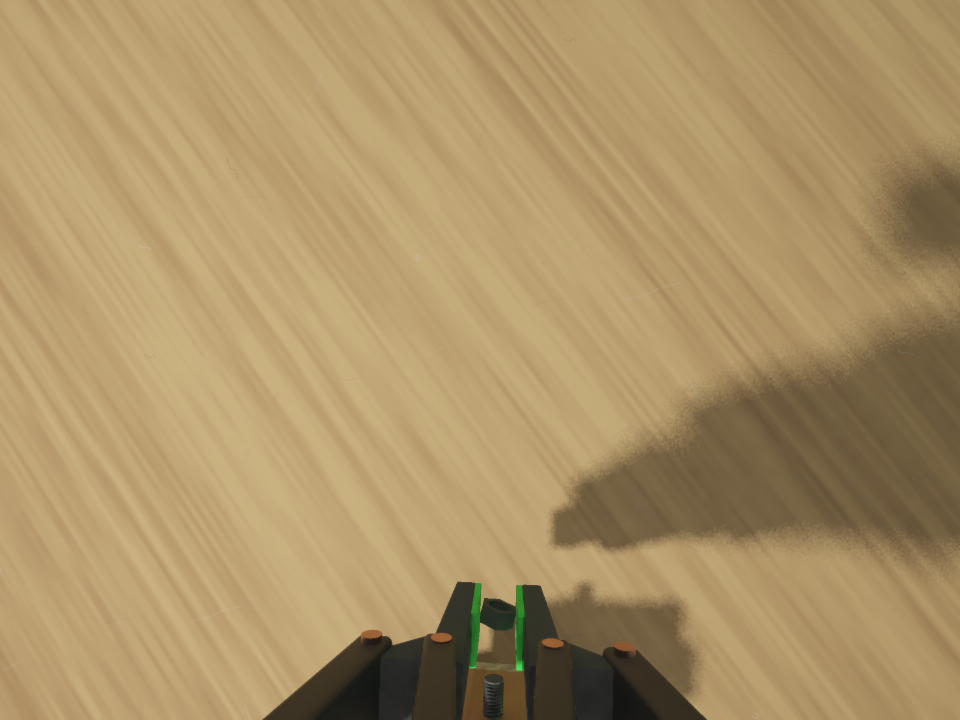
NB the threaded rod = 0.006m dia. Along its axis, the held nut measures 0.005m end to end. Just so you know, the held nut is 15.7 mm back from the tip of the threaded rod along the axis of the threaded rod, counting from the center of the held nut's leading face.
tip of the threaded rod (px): (493, 678)
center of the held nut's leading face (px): (495, 623)
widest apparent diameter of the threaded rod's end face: 20 px
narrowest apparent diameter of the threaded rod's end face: 10 px
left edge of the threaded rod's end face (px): (483, 677)
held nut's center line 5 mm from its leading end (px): (499, 606)
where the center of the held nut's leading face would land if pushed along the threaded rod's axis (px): (493, 678)
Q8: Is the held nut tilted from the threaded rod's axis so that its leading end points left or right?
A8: left
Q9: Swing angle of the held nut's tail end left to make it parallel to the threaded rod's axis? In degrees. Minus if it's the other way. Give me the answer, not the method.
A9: 13
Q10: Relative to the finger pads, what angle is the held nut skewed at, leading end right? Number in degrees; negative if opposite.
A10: -13
